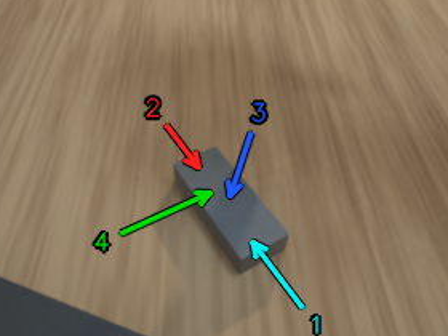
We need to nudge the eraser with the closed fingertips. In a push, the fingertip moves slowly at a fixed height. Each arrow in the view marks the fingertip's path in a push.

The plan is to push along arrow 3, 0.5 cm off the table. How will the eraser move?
It slides, and turns counterclockwise by about 20° (seen from above).
